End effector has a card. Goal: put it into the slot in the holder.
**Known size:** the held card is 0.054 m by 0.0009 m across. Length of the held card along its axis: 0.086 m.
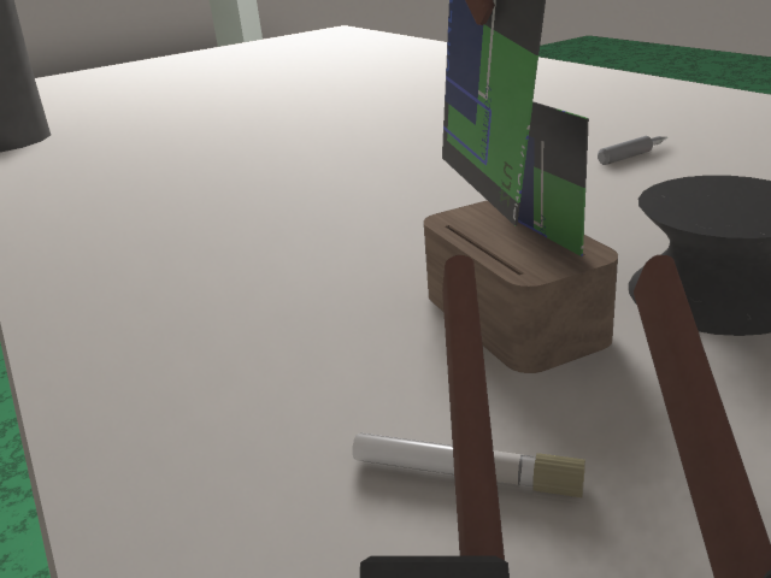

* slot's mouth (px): [481, 248]
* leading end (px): [476, 190]
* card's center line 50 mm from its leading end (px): [487, 60]
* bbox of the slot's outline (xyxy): [447, 226, 521, 273]
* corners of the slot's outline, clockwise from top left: [447, 227], [450, 226], [521, 272], [518, 273]
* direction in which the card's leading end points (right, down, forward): [0.01, 0.78, 0.63]
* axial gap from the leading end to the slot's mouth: 24.5 mm
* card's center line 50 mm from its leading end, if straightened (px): [472, 52]
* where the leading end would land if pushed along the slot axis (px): [478, 249]
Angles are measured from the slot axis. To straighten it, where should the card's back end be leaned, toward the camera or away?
It should be leaned away from the camera.
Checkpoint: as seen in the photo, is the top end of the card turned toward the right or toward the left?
right
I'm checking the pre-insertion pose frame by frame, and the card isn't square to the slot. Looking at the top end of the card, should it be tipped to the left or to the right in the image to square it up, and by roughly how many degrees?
To the left, about 6°
